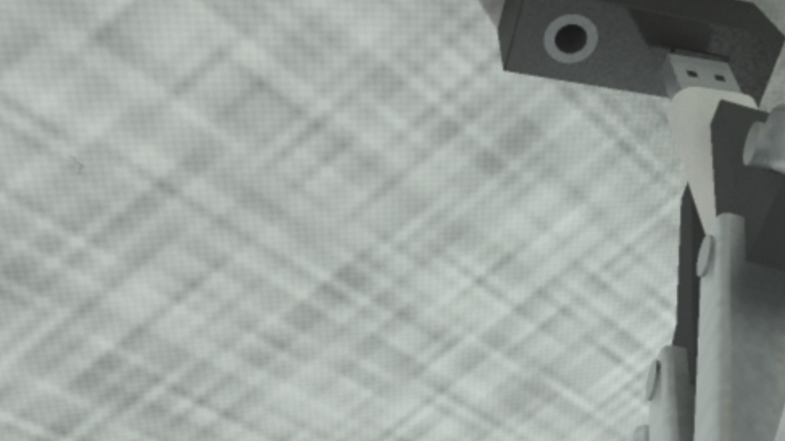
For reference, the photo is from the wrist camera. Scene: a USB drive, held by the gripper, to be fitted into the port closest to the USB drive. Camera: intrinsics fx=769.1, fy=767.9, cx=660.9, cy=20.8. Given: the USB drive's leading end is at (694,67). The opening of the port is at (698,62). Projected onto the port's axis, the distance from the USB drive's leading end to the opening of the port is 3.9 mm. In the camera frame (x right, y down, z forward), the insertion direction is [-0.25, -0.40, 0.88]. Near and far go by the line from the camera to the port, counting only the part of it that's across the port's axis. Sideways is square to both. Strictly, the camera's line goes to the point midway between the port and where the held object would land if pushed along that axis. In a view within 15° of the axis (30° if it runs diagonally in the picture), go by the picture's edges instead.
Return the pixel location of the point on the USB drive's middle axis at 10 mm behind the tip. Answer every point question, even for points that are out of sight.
(707,101)
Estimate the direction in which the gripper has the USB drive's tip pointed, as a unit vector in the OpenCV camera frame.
[-0.20, -0.53, 0.82]
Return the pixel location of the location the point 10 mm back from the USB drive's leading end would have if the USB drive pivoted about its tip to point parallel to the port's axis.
(710,94)
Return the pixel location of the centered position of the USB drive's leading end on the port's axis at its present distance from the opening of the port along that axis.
(704,71)
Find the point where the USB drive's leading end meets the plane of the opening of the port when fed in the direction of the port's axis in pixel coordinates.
(688,58)
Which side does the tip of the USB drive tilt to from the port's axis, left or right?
Right
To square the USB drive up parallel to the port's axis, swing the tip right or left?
Left
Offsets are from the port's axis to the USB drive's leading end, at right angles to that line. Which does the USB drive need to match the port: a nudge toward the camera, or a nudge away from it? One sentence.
It needs a nudge away from the camera.
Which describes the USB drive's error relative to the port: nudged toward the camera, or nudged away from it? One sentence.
It's nudged toward the camera.
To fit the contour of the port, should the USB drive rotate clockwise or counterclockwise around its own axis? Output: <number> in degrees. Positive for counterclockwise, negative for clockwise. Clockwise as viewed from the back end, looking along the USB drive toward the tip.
-1
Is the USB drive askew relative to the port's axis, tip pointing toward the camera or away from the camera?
Toward
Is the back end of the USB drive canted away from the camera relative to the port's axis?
Yes
